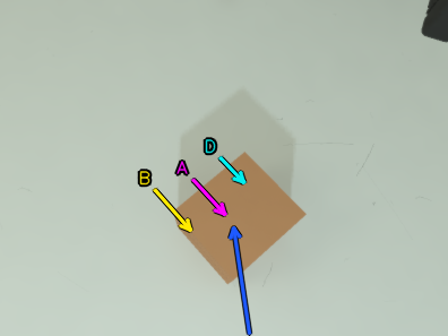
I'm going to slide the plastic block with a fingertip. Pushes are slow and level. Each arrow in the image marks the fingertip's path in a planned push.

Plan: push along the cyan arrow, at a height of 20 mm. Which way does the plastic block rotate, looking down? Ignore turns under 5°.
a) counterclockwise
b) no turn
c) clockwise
c
